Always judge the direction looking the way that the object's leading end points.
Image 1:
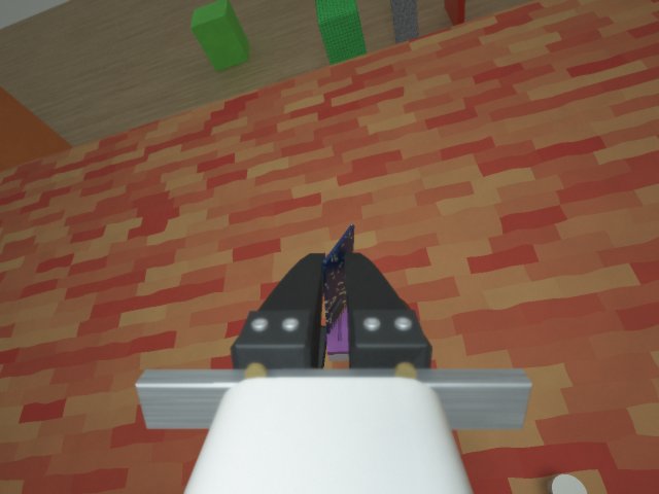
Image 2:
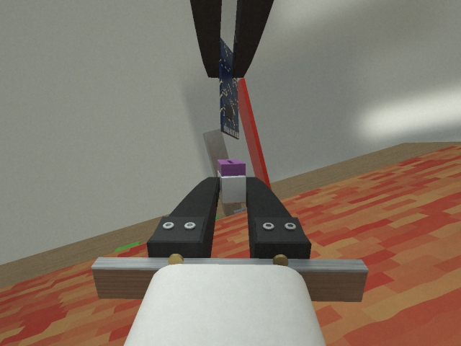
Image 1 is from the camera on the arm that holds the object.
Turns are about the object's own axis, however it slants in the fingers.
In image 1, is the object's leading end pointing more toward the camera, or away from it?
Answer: Away

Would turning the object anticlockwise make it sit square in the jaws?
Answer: Yes
